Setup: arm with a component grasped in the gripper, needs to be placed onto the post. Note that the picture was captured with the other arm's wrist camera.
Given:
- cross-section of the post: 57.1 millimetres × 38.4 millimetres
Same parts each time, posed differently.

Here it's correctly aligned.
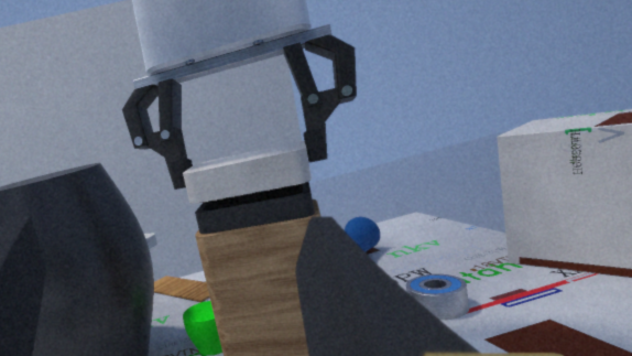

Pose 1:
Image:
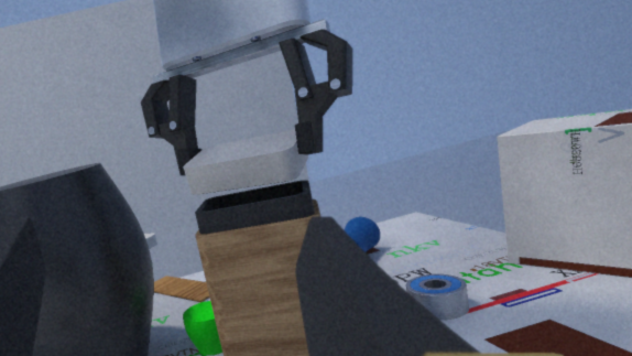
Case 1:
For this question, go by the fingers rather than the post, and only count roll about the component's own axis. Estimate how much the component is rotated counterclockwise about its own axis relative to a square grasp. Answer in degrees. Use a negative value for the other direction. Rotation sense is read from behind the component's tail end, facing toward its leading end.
+2.8

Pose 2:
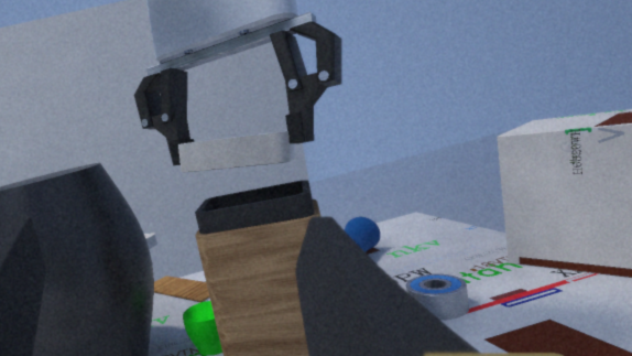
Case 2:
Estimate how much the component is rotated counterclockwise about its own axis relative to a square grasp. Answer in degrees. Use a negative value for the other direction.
+12.1

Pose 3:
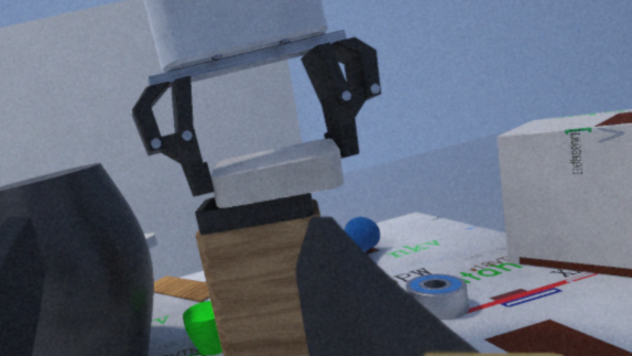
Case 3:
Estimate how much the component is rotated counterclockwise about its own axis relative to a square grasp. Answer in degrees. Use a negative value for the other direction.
-21.6

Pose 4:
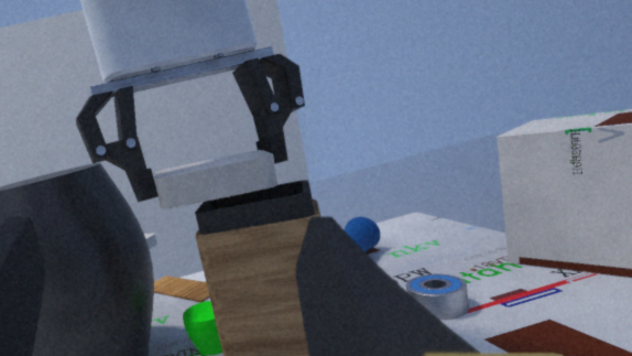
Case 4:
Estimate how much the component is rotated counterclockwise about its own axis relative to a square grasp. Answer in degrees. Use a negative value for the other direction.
-15.7

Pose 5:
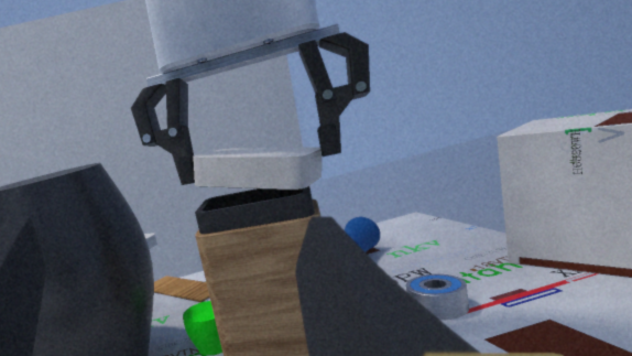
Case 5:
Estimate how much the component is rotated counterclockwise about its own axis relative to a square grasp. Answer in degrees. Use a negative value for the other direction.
-17.0

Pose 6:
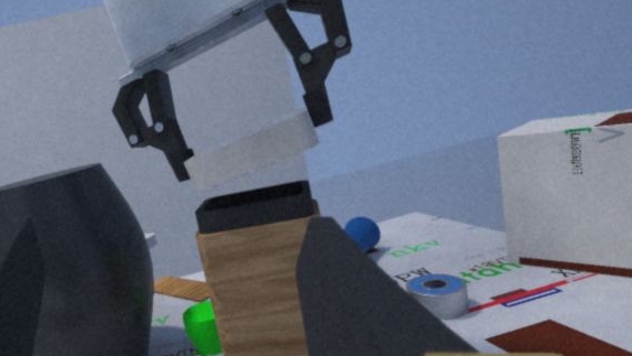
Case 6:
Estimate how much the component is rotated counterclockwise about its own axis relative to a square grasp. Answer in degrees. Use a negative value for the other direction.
+1.0

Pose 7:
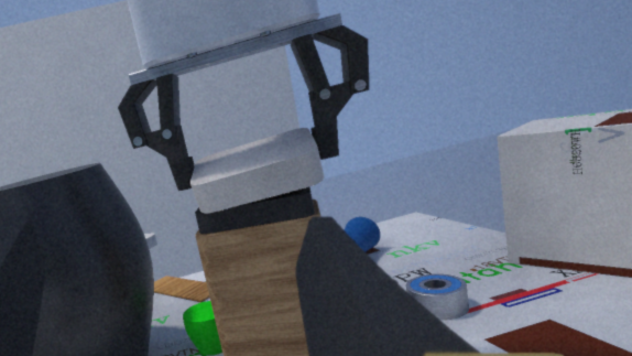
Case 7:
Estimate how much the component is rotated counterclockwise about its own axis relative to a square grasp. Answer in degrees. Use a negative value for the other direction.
-1.1
